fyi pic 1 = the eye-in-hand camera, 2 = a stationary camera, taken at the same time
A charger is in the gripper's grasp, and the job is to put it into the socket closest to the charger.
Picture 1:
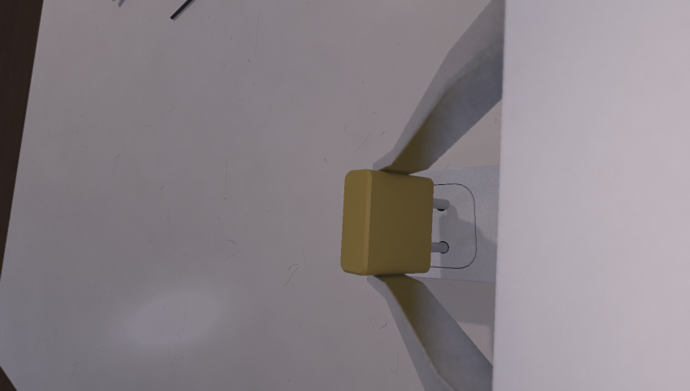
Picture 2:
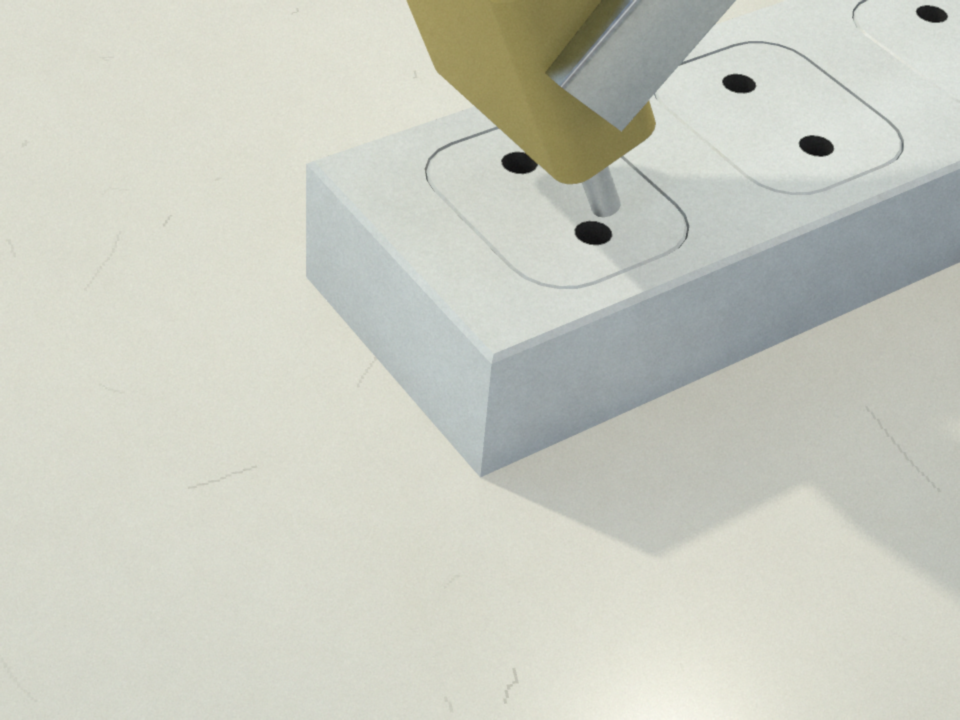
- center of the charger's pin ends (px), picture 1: (445, 225)
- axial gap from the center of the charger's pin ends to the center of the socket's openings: 0.0027 m

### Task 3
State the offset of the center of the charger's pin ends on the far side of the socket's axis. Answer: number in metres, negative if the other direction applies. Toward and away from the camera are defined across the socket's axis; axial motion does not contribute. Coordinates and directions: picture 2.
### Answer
0.0020

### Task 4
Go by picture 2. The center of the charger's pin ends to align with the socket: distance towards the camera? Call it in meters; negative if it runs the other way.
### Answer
0.0020
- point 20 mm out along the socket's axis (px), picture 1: (424, 229)
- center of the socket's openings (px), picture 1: (442, 226)

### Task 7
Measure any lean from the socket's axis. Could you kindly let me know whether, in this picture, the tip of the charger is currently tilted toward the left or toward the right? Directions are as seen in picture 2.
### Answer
The tip is tilted toward the right.

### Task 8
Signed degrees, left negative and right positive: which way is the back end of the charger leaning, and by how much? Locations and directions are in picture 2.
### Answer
-19°
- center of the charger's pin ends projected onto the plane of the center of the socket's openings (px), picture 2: (569, 190)
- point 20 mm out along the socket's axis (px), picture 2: (569, 86)
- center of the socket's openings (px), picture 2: (555, 197)
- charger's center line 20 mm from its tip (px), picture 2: (535, 79)
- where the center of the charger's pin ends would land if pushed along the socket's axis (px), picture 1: (447, 225)
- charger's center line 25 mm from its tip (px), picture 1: (404, 223)

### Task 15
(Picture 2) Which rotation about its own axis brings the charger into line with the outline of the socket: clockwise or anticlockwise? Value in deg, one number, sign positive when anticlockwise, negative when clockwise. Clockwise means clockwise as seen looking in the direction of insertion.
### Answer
2

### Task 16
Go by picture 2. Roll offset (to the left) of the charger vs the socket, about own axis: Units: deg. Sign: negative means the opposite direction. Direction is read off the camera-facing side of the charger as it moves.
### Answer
2
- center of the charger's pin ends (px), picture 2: (571, 176)

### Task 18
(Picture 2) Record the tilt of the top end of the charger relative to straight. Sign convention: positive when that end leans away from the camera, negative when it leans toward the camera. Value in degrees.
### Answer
-10°

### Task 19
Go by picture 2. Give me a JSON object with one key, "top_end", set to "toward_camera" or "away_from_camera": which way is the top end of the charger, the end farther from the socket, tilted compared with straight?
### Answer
{"top_end": "toward_camera"}

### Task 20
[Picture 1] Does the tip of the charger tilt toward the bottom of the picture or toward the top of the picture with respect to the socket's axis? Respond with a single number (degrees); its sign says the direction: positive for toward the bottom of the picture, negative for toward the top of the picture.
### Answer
9

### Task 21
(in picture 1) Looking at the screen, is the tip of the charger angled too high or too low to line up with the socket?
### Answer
Too low

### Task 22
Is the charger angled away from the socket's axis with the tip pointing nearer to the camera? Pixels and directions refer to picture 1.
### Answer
yes

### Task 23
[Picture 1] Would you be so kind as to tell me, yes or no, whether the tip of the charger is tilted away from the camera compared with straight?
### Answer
No
